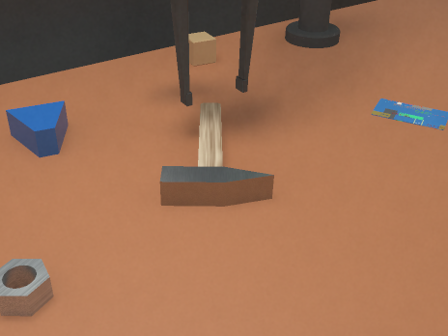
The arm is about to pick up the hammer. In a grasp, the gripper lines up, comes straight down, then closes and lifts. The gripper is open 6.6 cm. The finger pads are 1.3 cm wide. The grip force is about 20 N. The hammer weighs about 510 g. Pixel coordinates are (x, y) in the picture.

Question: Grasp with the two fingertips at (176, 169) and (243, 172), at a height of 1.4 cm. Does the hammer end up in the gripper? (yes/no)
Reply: yes
